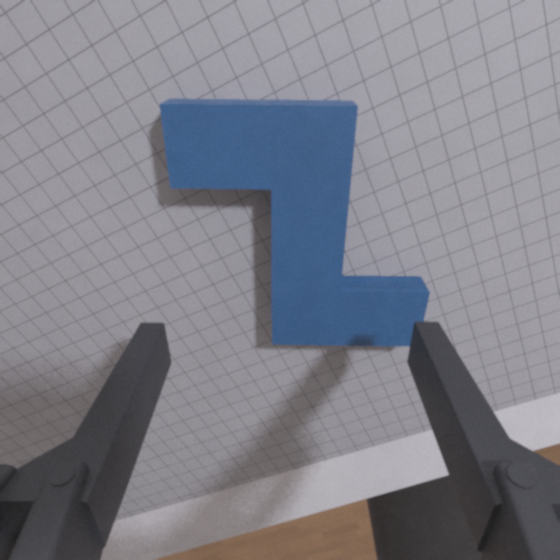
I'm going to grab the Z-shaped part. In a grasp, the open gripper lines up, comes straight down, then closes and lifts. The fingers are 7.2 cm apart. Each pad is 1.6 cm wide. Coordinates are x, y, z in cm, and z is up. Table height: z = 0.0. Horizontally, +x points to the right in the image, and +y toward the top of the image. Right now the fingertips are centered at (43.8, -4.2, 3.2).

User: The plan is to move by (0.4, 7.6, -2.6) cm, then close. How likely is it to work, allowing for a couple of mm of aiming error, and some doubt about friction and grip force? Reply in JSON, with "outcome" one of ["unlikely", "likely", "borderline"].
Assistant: {"outcome": "unlikely"}
